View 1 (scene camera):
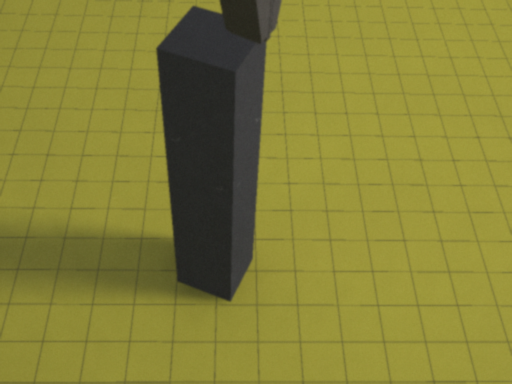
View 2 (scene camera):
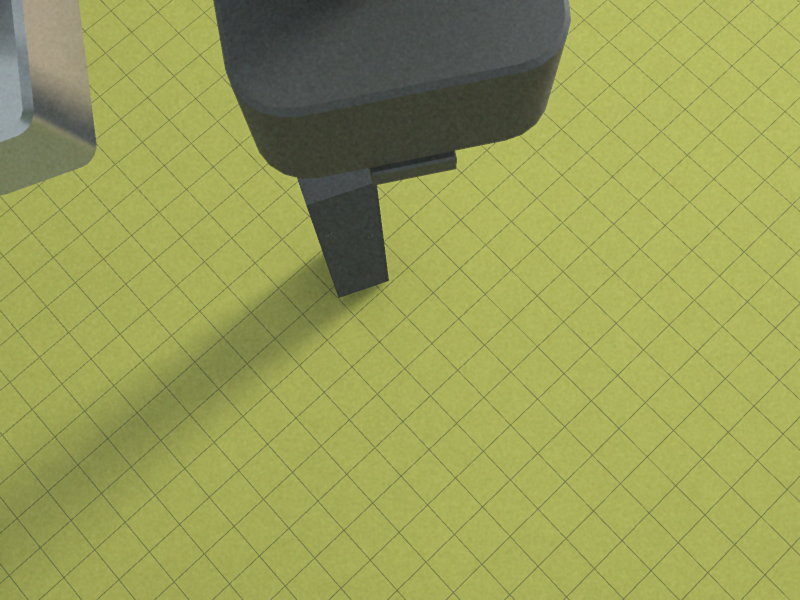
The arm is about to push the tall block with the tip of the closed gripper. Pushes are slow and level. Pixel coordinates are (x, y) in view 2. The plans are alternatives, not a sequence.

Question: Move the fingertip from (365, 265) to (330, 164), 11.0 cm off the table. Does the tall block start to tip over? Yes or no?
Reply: Yes

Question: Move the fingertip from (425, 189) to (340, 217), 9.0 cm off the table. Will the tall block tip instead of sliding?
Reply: Yes.
